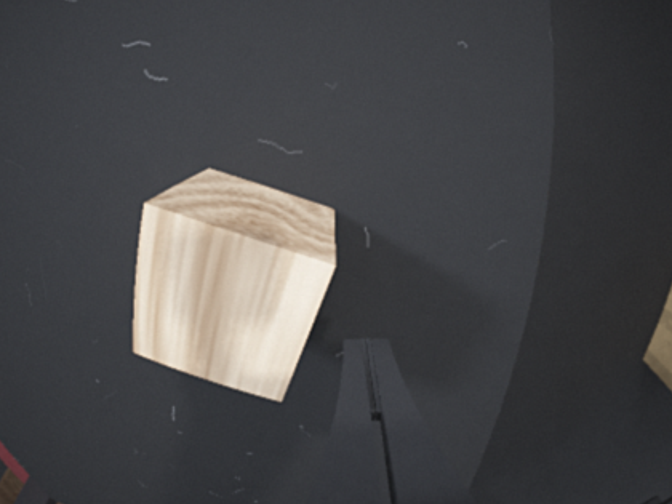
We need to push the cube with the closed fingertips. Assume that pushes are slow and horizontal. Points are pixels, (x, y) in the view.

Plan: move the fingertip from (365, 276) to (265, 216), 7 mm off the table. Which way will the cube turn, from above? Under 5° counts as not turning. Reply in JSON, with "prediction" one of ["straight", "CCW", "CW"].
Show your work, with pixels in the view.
In the view, it goes mostly left.
The center of mass is at (237, 275). Projected to the push's height, it's at (250, 252).
The push's line passes above the center of mass.
Pushing left, above the center of mass, turns it counterclockwise.
Answer: {"prediction": "CCW"}
